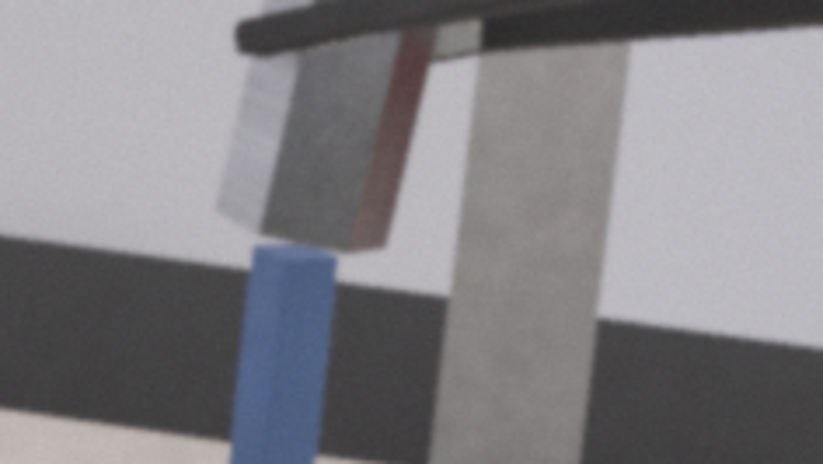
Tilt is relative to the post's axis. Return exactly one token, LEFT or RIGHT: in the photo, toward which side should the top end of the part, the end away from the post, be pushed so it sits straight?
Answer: LEFT
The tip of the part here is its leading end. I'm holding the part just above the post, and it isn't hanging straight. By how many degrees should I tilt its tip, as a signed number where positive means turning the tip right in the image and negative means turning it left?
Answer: 6.9°
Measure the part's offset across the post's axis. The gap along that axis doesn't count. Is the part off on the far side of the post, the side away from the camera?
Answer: No
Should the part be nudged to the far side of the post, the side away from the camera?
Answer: Yes
